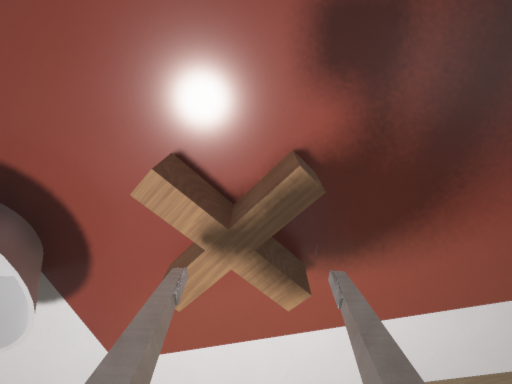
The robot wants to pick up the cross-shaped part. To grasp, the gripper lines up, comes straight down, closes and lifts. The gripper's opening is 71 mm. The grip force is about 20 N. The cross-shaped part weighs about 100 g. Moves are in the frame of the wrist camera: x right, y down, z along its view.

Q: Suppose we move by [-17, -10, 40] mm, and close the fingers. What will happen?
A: It's held firmly, and lifts cleanly.

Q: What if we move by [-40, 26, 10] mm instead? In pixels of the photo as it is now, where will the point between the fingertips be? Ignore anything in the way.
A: [183, 314]

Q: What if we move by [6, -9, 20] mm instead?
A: [268, 247]

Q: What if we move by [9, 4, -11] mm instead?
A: [277, 290]

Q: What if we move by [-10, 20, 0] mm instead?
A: [238, 313]

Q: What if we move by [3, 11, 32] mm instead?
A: [263, 273]
